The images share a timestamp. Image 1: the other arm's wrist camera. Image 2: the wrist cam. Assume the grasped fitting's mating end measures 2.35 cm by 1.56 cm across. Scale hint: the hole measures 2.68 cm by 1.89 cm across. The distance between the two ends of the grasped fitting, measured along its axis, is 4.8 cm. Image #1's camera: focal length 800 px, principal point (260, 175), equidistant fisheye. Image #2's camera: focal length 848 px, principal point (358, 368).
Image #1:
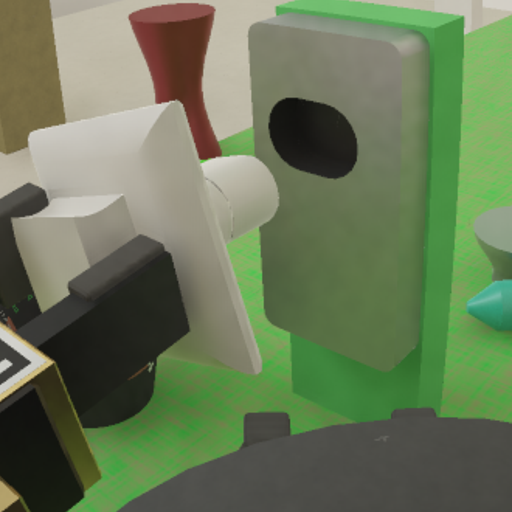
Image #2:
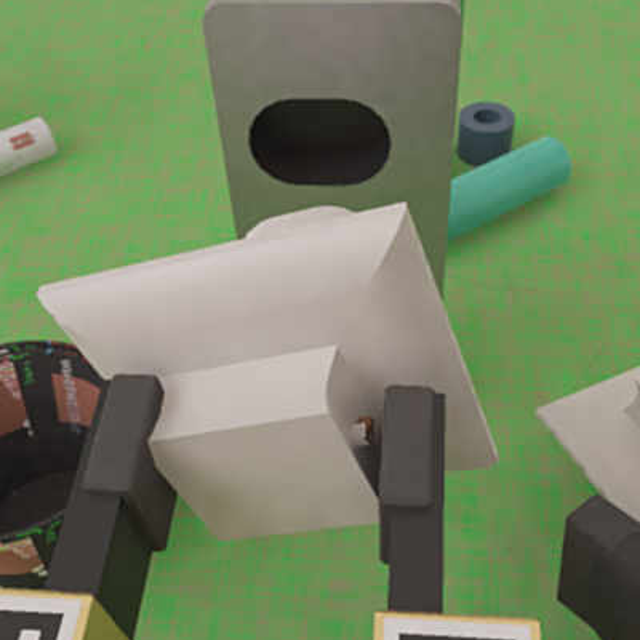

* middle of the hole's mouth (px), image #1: (311, 138)
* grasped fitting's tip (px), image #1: (241, 188)
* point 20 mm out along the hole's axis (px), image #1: (256, 165)
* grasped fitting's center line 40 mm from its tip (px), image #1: (95, 260)
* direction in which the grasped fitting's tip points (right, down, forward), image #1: [0.68, -0.33, 0.66]
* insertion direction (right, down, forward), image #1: [0.65, -0.34, 0.68]
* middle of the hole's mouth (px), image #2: (319, 144)
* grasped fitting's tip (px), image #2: (310, 246)
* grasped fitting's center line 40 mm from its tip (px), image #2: (277, 433)
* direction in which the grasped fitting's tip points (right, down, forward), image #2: [0.08, -0.74, 0.67]
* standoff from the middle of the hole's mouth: 25.6 mm
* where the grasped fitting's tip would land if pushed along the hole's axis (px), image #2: (320, 159)
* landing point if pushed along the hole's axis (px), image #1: (312, 151)
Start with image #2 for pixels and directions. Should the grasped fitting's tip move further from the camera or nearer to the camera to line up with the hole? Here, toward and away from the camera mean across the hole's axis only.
nearer
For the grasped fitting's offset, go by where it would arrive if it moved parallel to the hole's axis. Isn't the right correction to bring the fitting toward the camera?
Yes
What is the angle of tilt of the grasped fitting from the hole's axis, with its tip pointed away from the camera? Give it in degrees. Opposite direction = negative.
-0.3
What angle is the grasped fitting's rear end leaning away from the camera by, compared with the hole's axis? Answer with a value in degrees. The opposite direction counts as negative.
0.3
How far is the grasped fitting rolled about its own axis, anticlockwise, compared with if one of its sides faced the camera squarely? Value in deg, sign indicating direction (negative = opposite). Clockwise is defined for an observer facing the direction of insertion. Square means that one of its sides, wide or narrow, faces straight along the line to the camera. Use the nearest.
29.3
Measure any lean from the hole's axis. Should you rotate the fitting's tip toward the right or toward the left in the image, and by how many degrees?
Toward the left, 2.2°
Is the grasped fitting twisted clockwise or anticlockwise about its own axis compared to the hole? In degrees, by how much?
anticlockwise, 17.9 degrees
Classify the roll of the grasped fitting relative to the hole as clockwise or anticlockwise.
anticlockwise
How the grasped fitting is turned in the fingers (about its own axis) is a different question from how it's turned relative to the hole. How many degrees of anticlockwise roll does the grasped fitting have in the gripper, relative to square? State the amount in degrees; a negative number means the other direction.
18.0
